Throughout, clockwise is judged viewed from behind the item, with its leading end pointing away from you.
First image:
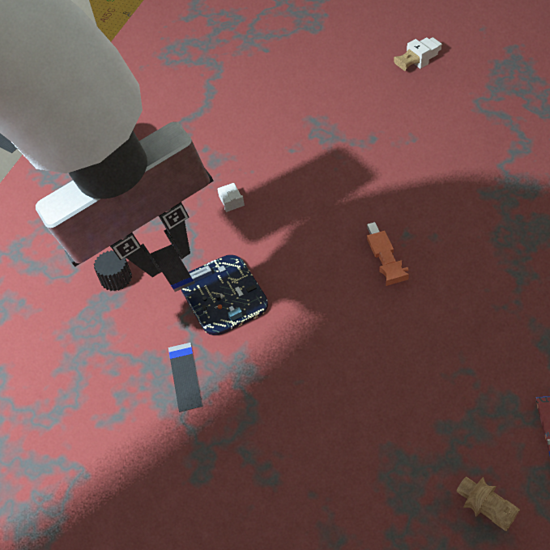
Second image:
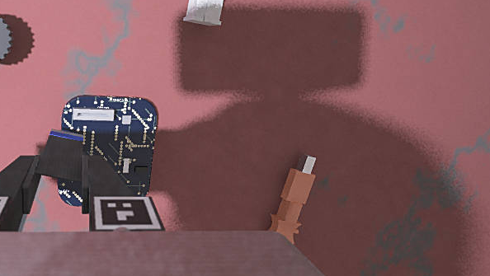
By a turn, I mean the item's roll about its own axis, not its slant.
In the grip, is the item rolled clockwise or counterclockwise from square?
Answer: Clockwise

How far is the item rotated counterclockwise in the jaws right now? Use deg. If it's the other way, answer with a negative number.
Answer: -12
